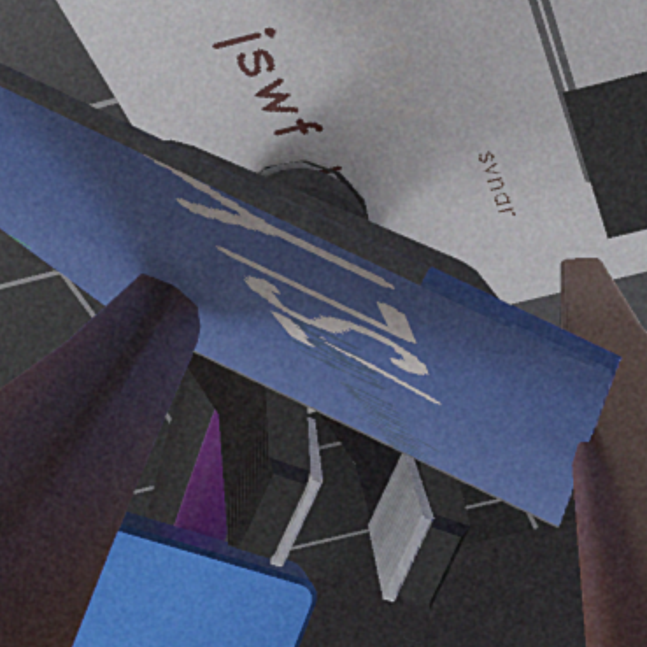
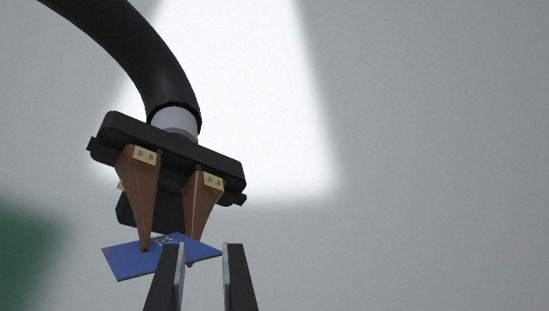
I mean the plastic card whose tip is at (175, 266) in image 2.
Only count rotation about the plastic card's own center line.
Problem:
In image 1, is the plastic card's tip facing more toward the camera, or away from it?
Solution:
away
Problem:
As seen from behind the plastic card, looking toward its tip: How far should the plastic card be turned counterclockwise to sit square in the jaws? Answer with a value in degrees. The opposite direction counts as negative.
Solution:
27.6
